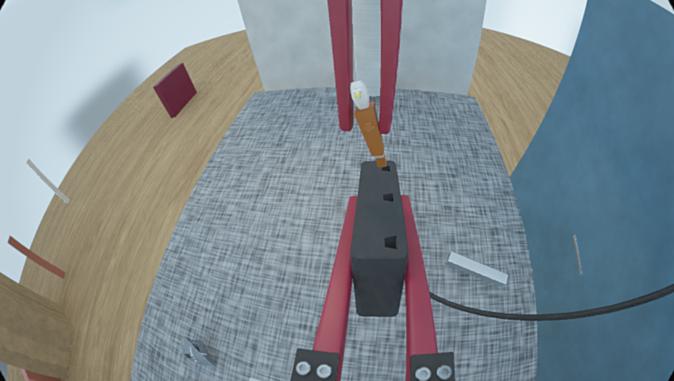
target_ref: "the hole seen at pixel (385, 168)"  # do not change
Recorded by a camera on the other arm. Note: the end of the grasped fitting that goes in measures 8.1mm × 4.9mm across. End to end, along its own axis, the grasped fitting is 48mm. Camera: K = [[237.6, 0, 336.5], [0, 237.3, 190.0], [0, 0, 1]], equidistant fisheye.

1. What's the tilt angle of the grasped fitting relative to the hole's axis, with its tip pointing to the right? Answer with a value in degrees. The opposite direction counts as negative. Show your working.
Tip at [382, 164]
30 mm back along its center line: [366, 114]
If it were straight, that would be at [380, 112]
The difference has a component of 13.6 px to the left
At about 1.94 px/mm, that's 13.6 / 1.94 = 7.0 mm
Its back end leans asin(7.0 / 30) = 13° that way, so its tip points to the right
Answer: 13
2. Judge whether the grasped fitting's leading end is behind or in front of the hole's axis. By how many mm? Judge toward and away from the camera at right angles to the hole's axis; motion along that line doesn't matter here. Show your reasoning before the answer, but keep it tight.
Tip at [382, 164], hole at [385, 168]
Gap along the axis ≈ 18.9 mm
Pushed straight in, it lands at [382, 192]
Its miss has a component of 24.1 px toward the viewer
Scale that way ≈ 0.75 px/mm
Offset = 24.1 / 0.75 = 32.1 mm
Answer: 32.1 mm in front
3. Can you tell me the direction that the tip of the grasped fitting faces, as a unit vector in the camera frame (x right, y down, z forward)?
[0.33, 0.82, 0.46]
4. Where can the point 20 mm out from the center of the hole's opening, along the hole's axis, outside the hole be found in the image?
[385, 142]
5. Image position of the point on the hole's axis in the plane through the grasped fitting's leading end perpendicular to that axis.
[385, 143]
